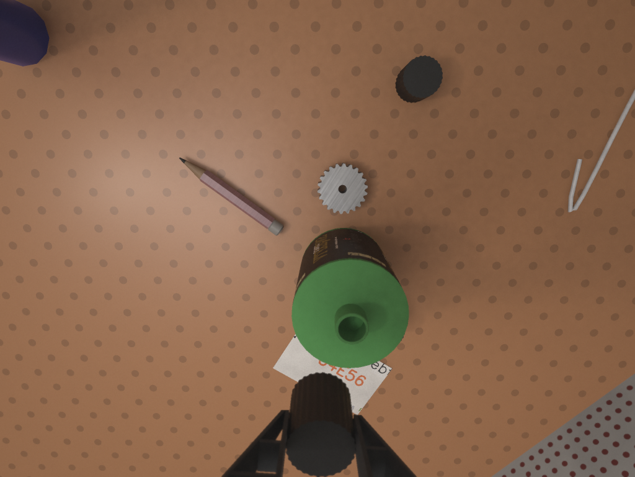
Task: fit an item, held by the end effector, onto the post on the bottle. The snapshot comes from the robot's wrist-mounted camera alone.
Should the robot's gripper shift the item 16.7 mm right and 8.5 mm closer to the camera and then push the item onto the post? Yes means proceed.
No. Swing the item's back end 2.8° closer to the camera, pivoting on its leading end. Then make that move, and guide it straight on.
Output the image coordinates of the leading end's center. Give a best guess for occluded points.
(320, 397)
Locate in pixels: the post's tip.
(352, 329)
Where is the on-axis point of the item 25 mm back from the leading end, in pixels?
(320, 445)
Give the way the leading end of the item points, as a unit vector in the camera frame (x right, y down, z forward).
[0.01, -0.28, 0.96]
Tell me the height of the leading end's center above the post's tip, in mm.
43.3 mm
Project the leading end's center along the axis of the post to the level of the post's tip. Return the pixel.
(321, 345)
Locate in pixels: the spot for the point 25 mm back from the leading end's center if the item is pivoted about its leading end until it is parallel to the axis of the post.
(319, 442)
